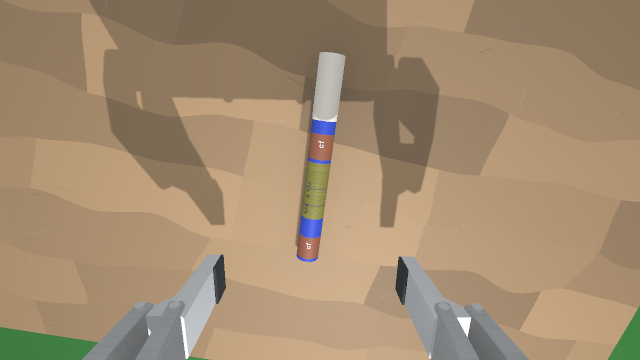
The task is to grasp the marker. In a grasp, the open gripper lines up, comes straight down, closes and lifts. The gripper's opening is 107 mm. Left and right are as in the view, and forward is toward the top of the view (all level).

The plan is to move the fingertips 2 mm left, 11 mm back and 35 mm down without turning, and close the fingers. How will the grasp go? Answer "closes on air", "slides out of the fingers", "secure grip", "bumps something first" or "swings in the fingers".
secure grip
